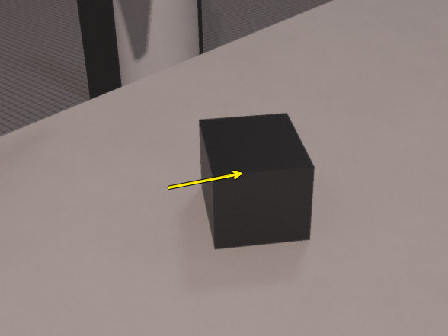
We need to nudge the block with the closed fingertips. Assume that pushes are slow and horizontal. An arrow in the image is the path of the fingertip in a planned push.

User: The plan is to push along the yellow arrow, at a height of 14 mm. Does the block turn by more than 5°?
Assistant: Yes
